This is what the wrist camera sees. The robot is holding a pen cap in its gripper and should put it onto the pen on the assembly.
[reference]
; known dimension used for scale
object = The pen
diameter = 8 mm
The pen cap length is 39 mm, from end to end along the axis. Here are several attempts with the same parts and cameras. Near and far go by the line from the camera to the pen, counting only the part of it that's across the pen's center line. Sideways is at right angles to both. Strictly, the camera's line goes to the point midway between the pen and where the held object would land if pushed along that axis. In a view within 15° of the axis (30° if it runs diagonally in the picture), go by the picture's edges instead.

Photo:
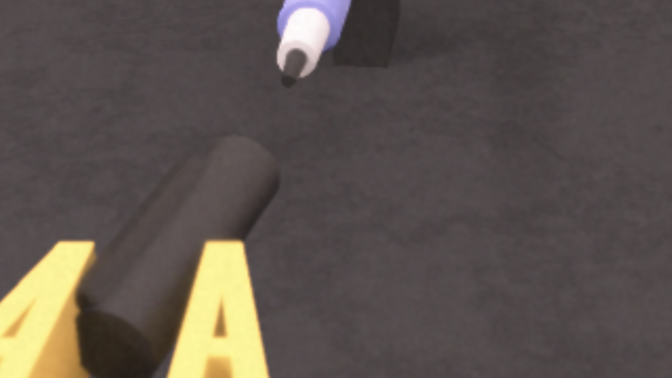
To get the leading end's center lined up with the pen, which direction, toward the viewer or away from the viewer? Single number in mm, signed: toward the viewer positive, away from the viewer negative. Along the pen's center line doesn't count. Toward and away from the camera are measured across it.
-4
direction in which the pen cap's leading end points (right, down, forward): [0.32, -0.43, 0.84]

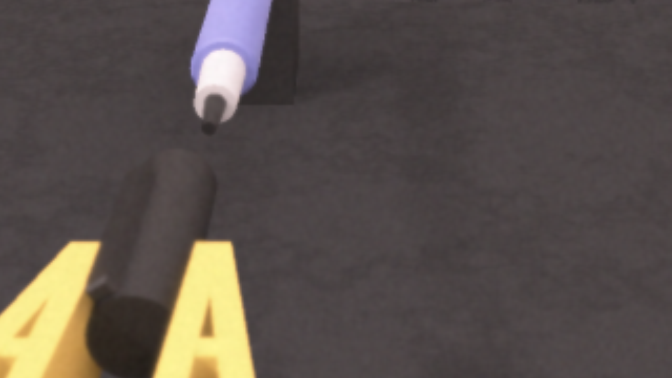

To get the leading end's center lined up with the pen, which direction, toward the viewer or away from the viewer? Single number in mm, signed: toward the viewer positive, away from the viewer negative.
-3

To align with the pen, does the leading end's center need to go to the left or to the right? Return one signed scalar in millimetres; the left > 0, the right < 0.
-2
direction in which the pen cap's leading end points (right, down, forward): [0.00, -0.33, 0.94]
